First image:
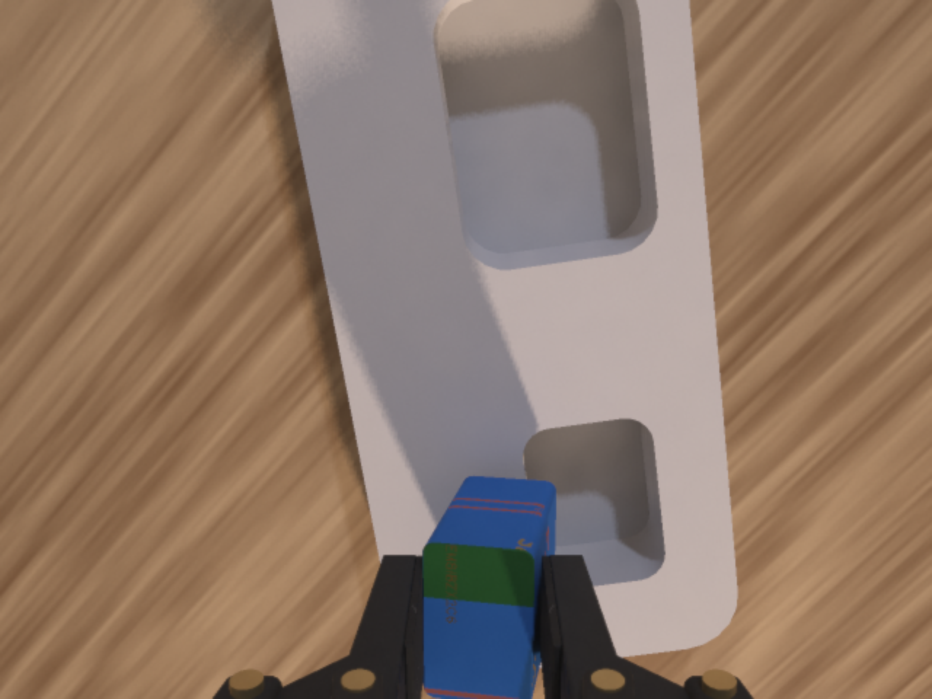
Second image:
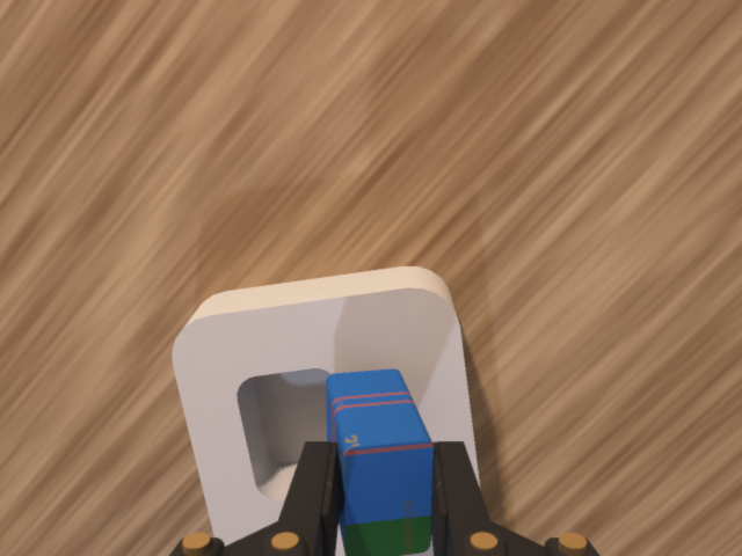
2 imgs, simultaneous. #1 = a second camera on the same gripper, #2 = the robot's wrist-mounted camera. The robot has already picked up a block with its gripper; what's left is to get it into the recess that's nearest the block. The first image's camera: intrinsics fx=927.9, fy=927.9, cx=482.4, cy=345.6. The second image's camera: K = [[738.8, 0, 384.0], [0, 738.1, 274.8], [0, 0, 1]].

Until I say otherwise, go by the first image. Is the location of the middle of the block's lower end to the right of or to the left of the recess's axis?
left
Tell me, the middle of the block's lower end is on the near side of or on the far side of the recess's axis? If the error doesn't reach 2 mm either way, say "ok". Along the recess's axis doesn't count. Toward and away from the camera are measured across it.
far side
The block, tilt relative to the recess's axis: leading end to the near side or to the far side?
far side
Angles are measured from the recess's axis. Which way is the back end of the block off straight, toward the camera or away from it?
Toward the camera, by 5°.
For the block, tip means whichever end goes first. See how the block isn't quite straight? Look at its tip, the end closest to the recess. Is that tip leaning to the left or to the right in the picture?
Right
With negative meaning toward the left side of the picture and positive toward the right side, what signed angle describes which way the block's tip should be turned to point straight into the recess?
-10°
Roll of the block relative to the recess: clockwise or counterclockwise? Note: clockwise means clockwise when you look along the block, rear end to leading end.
clockwise
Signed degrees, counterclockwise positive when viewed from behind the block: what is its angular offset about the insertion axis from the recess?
-8
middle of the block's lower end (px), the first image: (508, 545)
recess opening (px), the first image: (595, 506)
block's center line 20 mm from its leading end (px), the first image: (491, 588)
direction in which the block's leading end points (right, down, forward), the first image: [0.18, -0.20, 0.96]
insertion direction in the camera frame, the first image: [0.00, -0.26, 0.97]
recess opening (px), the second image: (296, 436)
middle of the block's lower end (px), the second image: (363, 421)
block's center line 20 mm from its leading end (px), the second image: (377, 465)
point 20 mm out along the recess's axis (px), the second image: (286, 475)
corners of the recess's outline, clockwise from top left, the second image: (232, 379), (335, 365), (357, 490), (259, 502)
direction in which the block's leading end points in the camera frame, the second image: [-0.18, -0.33, 0.93]
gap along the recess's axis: 0.47 cm
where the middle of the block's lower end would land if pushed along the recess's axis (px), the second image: (364, 413)
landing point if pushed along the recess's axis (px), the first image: (508, 534)
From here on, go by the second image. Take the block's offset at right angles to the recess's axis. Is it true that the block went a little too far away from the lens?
No
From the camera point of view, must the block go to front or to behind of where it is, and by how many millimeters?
To behind, 9.4 mm
